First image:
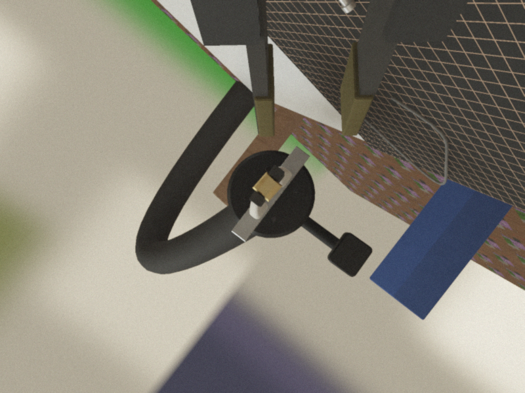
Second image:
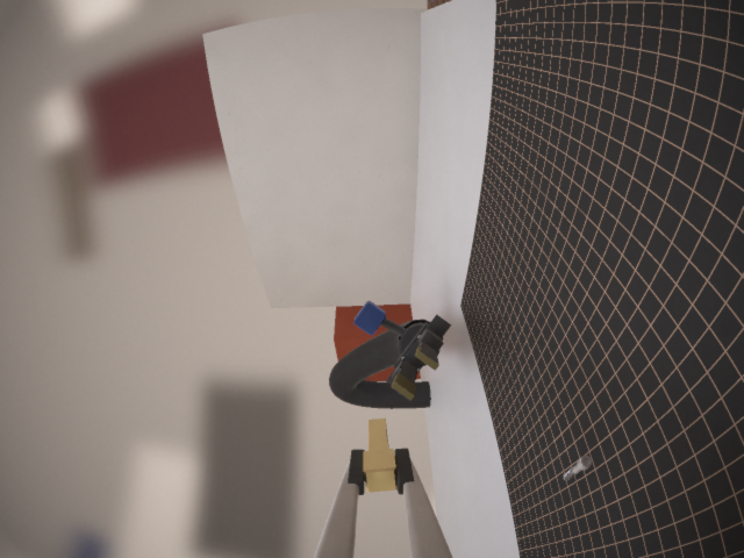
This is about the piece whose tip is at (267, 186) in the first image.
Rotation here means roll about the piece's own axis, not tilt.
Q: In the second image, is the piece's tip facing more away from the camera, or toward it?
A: Away
